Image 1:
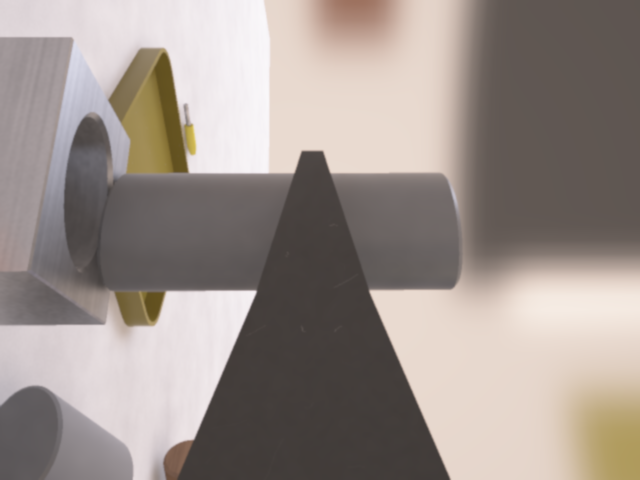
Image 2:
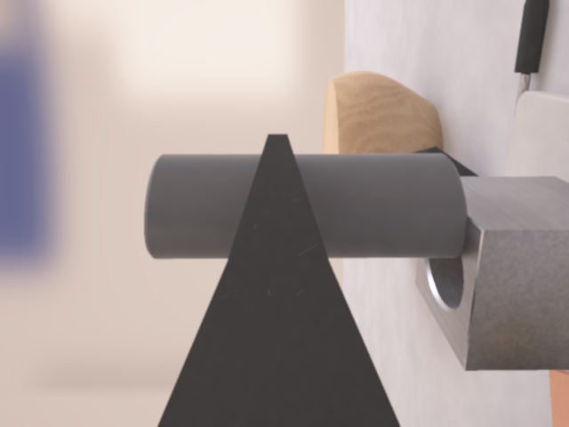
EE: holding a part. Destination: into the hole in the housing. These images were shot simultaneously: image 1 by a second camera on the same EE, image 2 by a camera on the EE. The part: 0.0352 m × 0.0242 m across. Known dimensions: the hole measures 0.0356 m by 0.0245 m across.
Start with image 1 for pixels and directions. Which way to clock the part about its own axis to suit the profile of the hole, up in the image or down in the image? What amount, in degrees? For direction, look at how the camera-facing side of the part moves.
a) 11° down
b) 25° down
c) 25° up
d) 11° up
b

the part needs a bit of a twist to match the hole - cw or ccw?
ccw

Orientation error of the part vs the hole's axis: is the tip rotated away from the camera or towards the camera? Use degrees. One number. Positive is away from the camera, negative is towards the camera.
0

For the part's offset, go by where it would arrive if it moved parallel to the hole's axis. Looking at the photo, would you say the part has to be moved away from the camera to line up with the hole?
No
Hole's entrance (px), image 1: (91,191)
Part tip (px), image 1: (118,230)
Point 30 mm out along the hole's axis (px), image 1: (226,190)
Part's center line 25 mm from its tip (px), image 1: (217,230)
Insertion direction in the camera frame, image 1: [-1.00, 0.00, -0.01]
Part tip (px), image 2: (449,203)
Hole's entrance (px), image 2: (441,262)
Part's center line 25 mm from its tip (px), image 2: (362,204)
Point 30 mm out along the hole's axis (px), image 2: (342,262)
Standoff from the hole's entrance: 0 mm
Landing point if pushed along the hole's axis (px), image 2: (449,203)
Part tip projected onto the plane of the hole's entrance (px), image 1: (117,230)
